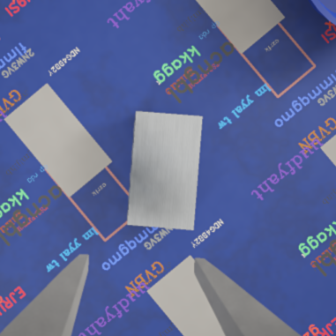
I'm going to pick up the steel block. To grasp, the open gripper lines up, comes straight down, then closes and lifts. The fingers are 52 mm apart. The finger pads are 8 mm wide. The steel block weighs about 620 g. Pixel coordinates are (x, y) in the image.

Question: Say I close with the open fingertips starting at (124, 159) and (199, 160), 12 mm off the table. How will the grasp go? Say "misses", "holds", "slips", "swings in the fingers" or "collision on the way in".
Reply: holds
